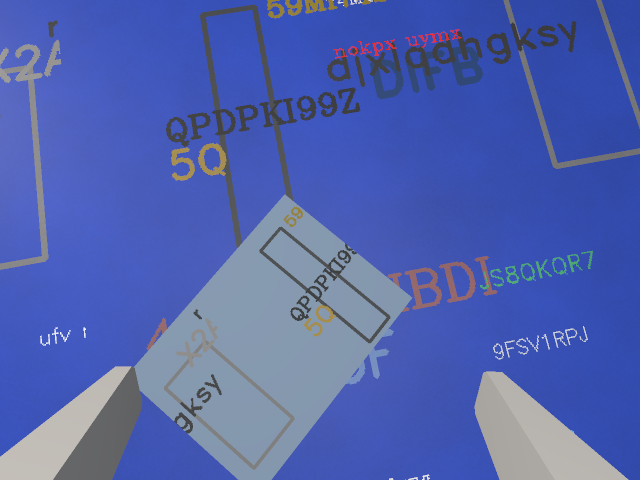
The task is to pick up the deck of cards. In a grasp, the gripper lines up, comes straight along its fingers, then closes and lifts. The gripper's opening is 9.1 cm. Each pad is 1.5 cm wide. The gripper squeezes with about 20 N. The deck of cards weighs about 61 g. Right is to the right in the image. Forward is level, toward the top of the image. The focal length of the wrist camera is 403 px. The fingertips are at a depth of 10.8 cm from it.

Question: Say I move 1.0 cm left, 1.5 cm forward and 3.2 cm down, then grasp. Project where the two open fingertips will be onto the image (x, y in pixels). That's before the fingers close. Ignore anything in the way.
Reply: (151, 324) and (410, 328)

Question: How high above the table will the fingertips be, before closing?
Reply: 1.1 cm

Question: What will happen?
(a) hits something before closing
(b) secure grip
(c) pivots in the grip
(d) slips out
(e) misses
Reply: a
